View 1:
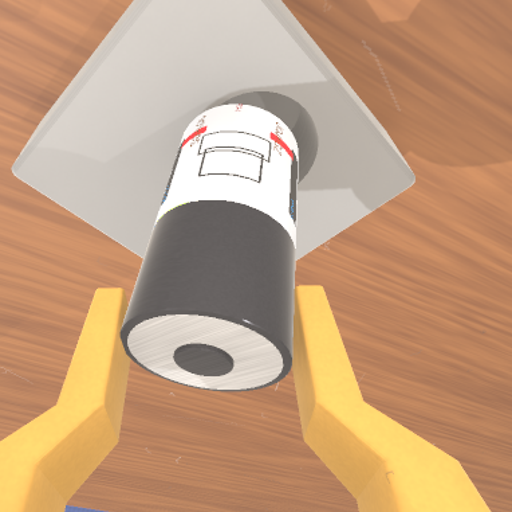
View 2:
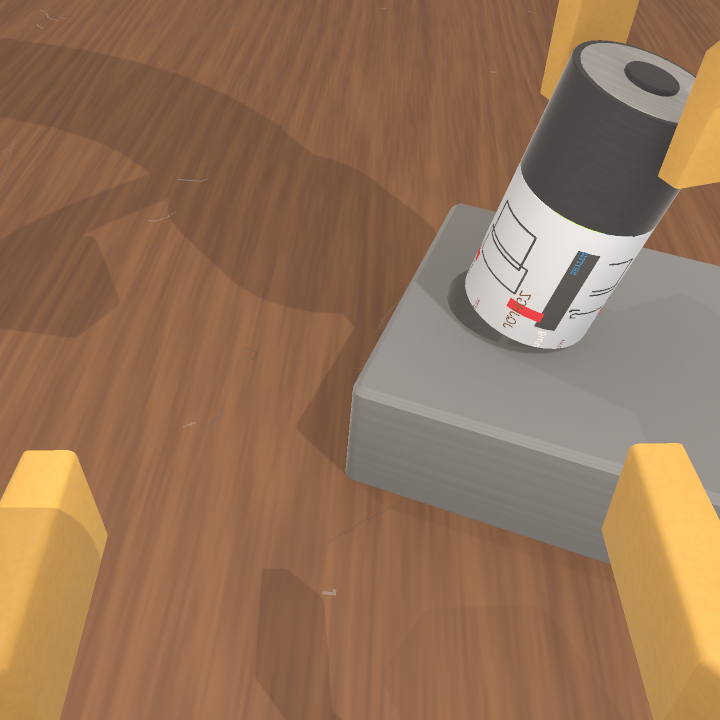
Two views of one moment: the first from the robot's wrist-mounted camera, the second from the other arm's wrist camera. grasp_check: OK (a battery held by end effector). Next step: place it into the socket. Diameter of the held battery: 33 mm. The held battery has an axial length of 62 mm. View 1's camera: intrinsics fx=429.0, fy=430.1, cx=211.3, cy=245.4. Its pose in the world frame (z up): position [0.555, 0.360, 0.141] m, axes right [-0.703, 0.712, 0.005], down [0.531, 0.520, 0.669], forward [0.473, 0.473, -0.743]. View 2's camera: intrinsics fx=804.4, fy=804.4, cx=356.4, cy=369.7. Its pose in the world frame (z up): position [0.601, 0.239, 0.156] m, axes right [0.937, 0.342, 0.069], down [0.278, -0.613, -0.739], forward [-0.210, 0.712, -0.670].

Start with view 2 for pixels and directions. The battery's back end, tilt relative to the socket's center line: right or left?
Right
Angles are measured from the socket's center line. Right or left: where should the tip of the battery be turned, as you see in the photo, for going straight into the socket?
right
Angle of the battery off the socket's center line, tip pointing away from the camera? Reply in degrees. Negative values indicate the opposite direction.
1
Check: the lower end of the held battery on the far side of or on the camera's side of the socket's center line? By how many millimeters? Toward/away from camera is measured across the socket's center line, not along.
Camera's side, 4.8 mm
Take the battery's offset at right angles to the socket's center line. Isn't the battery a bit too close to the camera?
Yes
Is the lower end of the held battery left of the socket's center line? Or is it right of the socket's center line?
Right
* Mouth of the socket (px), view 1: (256, 151)
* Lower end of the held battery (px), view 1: (238, 156)
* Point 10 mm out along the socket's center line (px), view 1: (259, 169)
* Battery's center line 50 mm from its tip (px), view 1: (212, 308)
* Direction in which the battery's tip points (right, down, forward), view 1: [0.15, -0.76, 0.64]
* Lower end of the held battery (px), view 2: (526, 301)
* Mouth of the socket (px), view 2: (514, 302)
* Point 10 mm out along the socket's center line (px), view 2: (522, 271)
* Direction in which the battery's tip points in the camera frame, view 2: [-0.26, 0.66, 0.71]
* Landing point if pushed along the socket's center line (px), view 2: (522, 316)
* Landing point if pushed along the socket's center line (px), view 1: (237, 148)
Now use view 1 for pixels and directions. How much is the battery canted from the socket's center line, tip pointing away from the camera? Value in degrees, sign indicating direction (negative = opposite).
-6
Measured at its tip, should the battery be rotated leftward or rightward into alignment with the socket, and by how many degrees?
Leftward, 10°
